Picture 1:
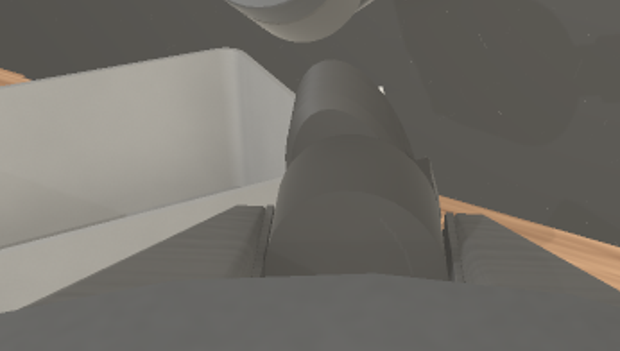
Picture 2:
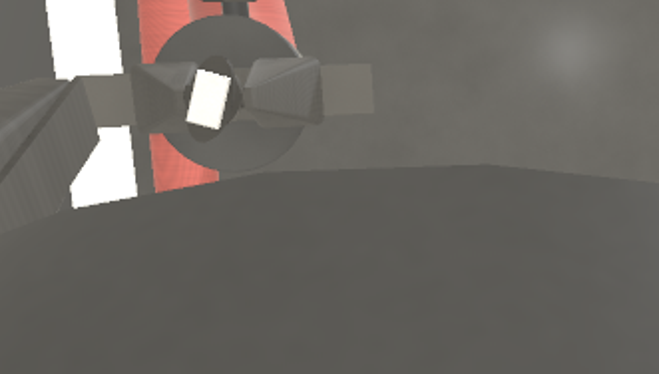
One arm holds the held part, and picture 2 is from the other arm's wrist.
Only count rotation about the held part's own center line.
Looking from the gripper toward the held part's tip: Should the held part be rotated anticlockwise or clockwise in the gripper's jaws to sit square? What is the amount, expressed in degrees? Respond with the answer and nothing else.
18° clockwise
